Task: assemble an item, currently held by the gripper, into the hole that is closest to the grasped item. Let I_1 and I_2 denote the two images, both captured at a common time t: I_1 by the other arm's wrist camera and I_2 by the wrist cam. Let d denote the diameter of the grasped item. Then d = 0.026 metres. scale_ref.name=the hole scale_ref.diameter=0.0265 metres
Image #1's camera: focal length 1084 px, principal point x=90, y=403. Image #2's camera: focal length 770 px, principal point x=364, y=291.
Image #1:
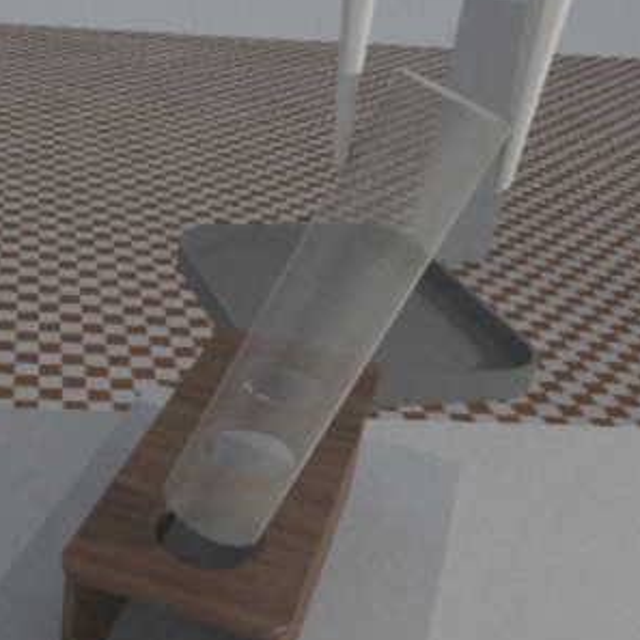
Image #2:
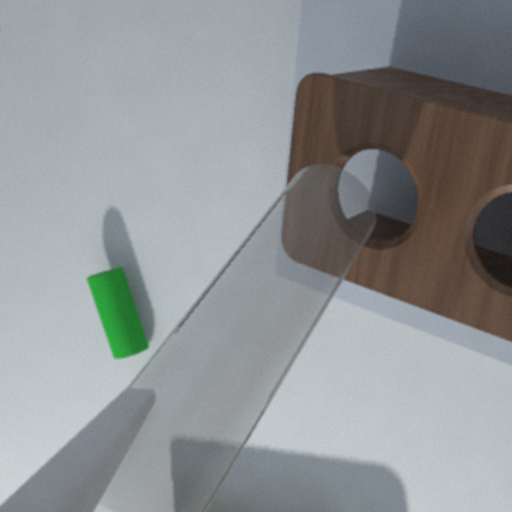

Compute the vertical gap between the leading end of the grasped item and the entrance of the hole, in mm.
10.6
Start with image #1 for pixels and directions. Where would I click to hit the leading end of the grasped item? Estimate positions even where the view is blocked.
x=209, y=514
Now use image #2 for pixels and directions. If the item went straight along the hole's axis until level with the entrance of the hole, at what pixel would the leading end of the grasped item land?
x=352, y=196
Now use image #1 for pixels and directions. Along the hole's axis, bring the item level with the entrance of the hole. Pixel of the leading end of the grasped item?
x=204, y=548
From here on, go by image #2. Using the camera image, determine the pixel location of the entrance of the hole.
x=373, y=197
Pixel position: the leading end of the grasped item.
x=333, y=204
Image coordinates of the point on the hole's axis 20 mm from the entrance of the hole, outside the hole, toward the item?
x=337, y=212
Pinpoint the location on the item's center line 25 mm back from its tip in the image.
x=296, y=257
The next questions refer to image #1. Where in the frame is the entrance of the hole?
x=205, y=531
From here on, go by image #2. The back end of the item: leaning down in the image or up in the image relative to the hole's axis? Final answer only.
Down
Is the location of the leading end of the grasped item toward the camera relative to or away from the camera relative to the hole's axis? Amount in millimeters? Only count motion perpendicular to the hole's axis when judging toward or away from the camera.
6.5 mm away
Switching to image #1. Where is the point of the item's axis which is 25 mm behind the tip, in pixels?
x=257, y=432
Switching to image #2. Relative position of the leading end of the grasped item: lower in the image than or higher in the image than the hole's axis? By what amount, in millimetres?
2.5 mm higher
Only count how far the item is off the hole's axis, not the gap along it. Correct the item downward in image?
Yes
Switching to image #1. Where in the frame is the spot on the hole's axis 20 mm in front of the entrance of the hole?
x=215, y=466
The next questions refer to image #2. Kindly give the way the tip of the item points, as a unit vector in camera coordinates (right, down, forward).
[0.34, -0.61, 0.71]
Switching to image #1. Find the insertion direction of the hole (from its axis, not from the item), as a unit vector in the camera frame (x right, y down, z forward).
[-0.06, 0.85, 0.52]
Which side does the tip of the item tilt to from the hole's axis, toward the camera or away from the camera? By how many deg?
8° toward
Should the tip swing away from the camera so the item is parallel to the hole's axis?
Yes
